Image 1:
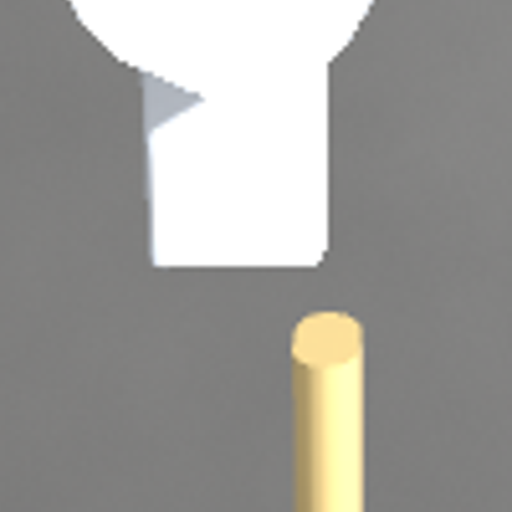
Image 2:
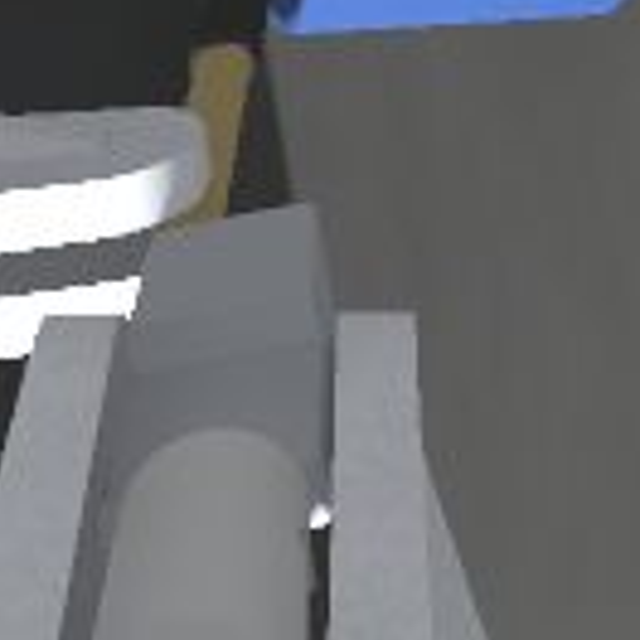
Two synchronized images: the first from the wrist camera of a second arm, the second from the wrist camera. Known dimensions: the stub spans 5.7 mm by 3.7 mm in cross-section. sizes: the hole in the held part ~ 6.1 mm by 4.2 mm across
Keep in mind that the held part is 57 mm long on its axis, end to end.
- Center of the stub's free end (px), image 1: (327, 339)
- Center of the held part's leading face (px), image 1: (243, 219)
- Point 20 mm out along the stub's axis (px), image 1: (325, 9)
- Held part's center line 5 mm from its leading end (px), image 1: (240, 141)
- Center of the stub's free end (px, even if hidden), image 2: (161, 349)
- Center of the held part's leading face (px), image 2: (244, 283)
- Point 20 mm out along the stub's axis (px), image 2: (128, 502)
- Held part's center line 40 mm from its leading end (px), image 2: (201, 628)
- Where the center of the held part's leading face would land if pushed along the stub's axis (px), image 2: (247, 261)
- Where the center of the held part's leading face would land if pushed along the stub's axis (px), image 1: (244, 275)
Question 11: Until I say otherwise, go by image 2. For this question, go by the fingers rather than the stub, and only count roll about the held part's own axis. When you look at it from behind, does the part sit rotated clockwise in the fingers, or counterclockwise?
counterclockwise
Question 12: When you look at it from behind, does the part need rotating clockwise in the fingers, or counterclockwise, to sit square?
clockwise
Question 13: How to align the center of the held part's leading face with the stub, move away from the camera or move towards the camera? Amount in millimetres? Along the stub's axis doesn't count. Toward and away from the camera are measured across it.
Away, 7.2 mm
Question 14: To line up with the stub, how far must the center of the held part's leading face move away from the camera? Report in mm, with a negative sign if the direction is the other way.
7.2
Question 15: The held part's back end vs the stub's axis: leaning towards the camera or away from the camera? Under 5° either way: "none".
none
